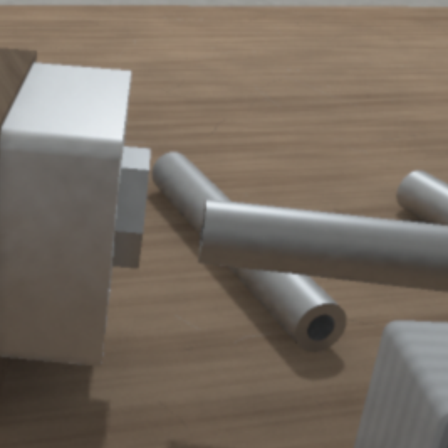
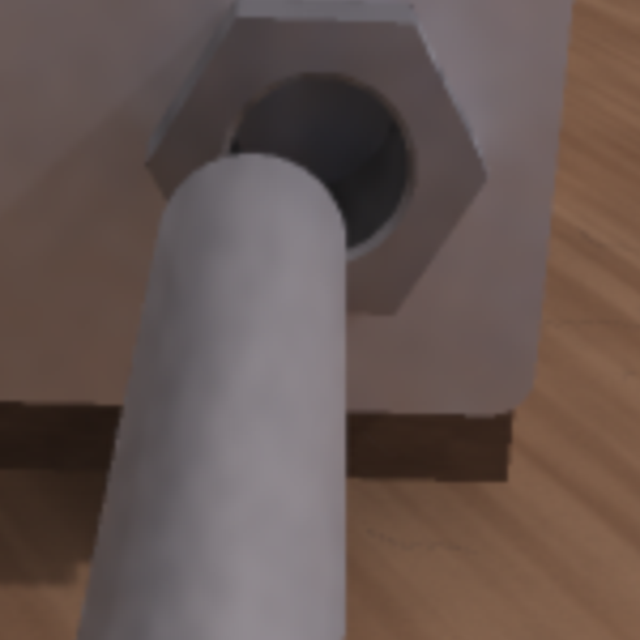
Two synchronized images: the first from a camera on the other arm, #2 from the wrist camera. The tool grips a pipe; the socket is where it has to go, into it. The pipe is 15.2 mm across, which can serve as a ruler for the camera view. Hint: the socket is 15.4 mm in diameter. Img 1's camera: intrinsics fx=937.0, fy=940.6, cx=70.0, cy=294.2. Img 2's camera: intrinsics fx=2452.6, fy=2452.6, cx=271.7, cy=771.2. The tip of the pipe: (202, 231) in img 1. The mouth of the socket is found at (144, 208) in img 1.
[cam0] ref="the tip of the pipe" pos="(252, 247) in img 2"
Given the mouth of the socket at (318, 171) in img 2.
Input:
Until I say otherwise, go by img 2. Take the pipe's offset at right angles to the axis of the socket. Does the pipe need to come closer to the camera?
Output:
Yes.
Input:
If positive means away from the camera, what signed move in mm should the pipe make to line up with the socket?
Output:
-1 mm
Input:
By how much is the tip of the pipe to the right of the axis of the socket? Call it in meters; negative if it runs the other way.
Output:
-0.006
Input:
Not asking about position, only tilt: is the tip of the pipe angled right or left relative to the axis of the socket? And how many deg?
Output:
3° right
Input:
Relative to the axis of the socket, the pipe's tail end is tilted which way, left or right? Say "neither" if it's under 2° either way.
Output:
left
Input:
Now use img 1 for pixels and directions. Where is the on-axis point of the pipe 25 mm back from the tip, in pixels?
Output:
(309, 243)
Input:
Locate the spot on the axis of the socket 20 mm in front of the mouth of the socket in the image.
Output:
(227, 216)
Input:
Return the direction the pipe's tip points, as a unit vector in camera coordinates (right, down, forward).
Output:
[-0.99, -0.12, 0.09]
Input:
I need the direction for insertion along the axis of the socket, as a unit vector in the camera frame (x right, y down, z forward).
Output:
[-0.99, -0.10, 0.05]
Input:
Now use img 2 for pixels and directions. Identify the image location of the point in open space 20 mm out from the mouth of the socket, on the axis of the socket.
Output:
(327, 250)
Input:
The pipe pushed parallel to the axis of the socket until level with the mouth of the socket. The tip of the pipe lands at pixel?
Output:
(250, 191)
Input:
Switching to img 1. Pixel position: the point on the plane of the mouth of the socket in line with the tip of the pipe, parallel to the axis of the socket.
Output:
(143, 225)
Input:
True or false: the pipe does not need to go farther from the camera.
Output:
False
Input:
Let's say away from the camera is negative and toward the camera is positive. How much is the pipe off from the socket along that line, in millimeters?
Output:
+4 mm
